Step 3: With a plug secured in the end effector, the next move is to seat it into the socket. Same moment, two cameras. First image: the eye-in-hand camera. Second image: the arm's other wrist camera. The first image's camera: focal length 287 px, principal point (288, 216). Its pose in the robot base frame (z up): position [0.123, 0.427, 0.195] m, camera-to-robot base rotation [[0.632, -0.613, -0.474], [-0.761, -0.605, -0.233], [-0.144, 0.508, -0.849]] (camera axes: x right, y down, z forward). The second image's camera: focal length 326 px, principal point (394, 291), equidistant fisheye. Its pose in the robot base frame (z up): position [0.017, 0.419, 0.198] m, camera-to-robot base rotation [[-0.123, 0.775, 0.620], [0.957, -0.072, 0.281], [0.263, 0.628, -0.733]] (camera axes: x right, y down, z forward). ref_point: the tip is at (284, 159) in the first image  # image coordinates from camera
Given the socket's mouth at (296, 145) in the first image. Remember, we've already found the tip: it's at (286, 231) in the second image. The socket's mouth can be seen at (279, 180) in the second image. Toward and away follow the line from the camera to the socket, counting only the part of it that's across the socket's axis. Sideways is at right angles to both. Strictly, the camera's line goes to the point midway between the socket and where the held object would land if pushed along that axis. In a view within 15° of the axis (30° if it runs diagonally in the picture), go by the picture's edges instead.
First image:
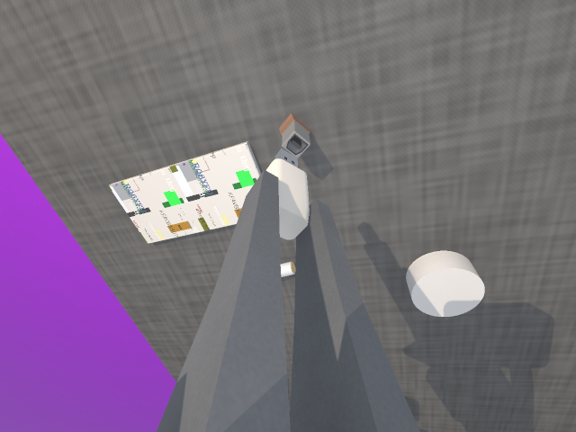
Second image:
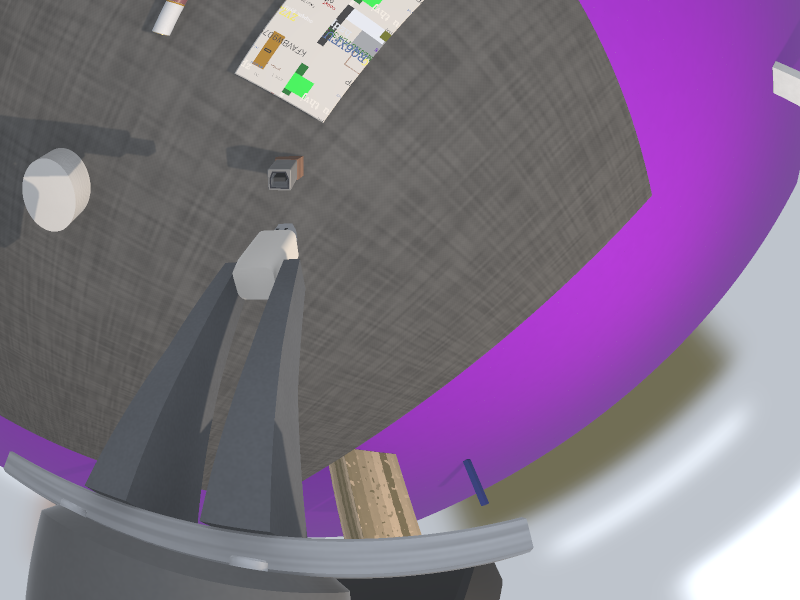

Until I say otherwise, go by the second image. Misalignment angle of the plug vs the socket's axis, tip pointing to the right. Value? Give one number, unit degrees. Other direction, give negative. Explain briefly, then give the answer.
Tip at (286, 231)
30 mm back along its center line: (262, 270)
If it were straight, that would be at (269, 277)
The difference has a component of 8.7 px to the left
At about 3.05 px/mm, that's 8.7 / 3.05 = 2.9 mm
Its rear end leans asin(2.9 / 30) = 6° that way, so its tip points to the right
So: +6

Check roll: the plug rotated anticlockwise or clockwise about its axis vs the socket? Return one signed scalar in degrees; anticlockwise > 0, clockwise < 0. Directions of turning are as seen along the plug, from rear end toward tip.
+6

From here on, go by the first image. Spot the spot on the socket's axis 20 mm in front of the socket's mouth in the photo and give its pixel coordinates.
(297, 162)

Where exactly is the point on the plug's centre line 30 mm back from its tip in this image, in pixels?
(283, 207)

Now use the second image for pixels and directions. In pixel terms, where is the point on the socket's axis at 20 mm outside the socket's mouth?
(269, 195)

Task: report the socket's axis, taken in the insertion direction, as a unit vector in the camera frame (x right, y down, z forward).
[-0.08, -0.63, 0.77]

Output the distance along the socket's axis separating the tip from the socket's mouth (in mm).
42.7 mm

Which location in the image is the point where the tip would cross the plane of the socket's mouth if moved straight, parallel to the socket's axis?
(303, 191)

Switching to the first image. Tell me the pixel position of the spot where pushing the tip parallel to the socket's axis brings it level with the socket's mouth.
(285, 122)

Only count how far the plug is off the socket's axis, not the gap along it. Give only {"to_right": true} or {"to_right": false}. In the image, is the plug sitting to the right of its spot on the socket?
{"to_right": false}
